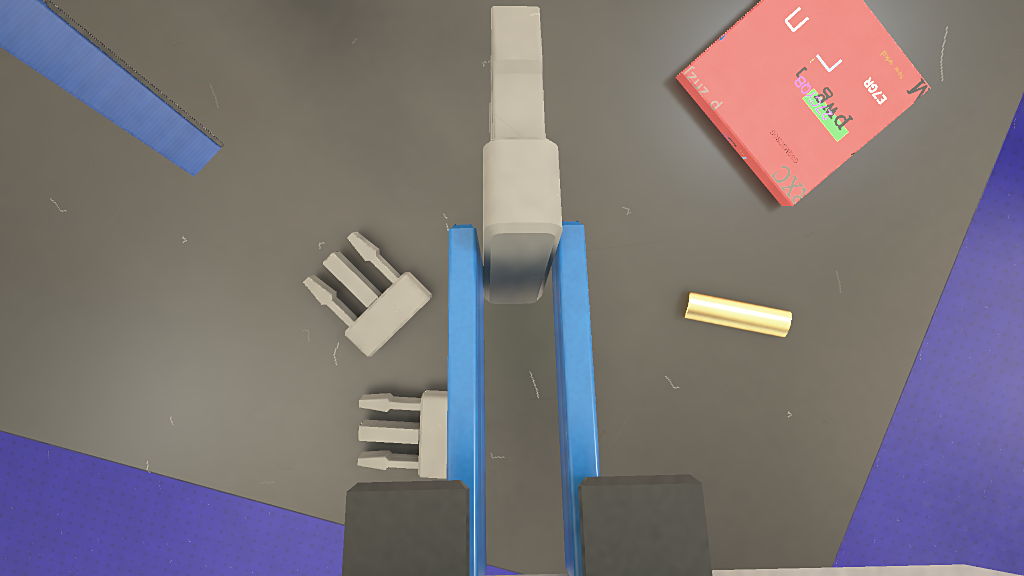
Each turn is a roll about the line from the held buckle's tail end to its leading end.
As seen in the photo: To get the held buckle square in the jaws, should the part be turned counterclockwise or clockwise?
counterclockwise

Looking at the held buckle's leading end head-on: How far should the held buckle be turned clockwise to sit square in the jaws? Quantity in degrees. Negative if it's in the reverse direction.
3.7
